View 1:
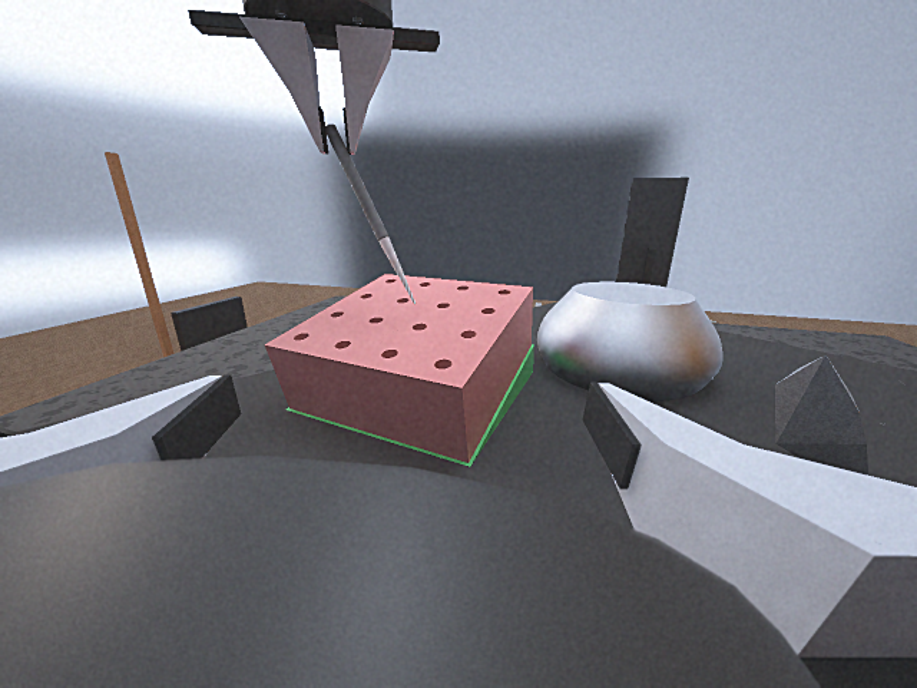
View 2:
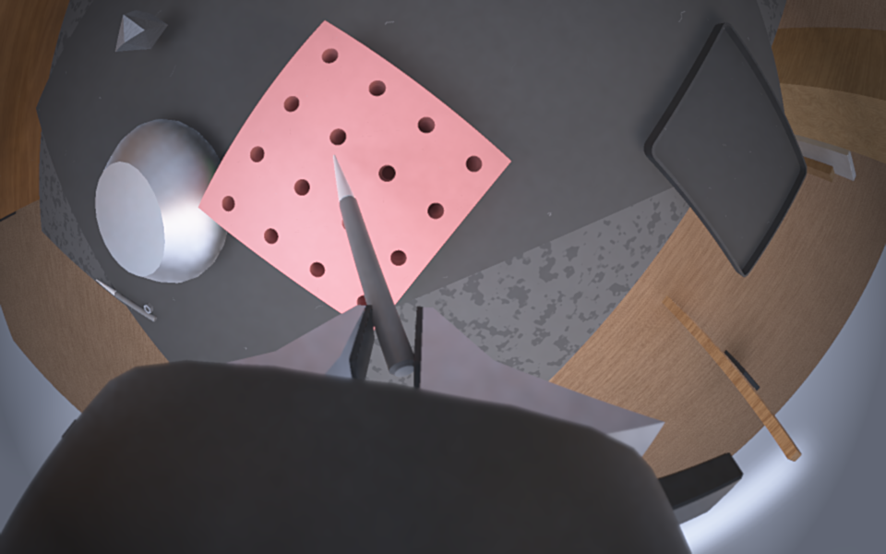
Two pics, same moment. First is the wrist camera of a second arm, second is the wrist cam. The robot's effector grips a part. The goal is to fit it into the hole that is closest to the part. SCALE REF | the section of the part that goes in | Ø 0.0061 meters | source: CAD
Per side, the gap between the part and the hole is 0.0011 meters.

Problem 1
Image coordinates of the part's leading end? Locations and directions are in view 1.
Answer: (415, 304)
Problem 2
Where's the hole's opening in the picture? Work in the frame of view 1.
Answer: (419, 326)
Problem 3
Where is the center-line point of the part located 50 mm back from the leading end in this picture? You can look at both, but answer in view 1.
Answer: (376, 223)
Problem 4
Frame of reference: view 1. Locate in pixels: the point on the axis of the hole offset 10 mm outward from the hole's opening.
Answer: (417, 310)
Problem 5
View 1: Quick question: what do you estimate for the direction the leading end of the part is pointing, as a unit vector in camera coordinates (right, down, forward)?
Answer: [0.43, 0.90, 0.08]
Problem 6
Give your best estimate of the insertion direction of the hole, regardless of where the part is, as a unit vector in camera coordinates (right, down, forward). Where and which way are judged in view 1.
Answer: [0.07, 0.86, 0.50]
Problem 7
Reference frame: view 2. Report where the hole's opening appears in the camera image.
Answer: (338, 137)
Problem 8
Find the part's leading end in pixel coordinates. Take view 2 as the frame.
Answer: (334, 155)
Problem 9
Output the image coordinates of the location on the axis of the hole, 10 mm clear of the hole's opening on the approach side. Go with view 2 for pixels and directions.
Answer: (334, 134)
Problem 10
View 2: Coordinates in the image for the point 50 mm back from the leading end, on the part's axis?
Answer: (352, 218)
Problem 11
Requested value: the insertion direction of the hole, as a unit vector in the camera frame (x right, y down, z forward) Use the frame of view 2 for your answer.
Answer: [-0.12, -0.31, 0.94]
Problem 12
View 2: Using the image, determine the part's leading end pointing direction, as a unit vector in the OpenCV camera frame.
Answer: [-0.36, -0.69, 0.63]
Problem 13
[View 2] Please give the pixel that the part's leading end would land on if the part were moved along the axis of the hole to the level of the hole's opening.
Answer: (338, 156)
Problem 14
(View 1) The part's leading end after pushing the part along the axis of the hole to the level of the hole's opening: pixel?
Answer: (417, 319)
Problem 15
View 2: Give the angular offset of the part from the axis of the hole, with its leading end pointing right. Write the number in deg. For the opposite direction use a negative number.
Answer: -15
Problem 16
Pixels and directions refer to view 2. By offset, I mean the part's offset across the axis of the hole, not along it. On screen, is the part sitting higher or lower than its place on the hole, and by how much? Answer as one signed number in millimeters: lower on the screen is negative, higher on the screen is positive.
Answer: -9.5 mm
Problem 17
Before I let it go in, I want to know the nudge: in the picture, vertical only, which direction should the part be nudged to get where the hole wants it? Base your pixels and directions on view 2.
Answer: Up
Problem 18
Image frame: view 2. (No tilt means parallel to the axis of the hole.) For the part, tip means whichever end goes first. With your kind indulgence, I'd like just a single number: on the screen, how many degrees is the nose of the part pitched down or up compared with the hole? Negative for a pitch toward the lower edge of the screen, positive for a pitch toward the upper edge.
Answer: +28°
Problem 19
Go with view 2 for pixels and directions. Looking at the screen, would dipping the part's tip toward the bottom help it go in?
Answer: Yes
